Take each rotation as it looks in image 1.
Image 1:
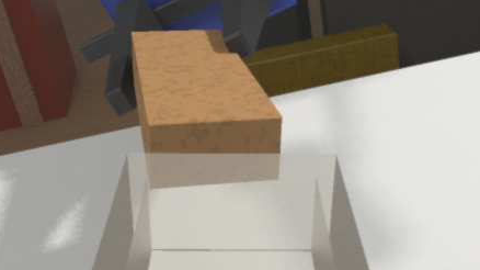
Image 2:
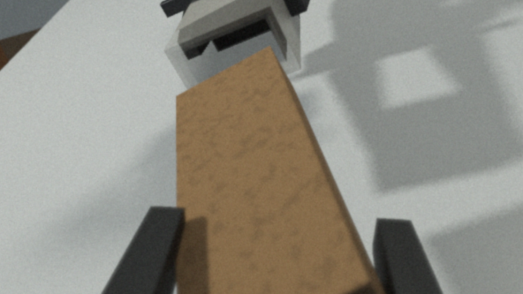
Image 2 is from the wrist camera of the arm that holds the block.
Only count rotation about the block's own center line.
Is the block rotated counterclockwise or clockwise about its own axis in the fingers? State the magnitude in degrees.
29 degrees clockwise
